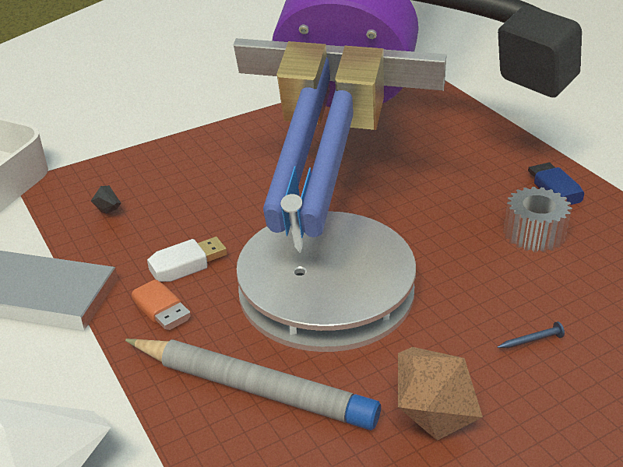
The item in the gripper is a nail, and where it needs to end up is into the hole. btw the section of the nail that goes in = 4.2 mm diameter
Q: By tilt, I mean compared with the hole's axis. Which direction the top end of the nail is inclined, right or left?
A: It is inclined to the left.
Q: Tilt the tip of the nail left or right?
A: Left
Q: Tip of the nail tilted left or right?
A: Right
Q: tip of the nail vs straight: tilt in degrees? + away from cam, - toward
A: +18°
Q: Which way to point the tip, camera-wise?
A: Toward the camera.
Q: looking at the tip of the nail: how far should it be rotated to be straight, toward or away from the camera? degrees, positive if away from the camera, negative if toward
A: -18°
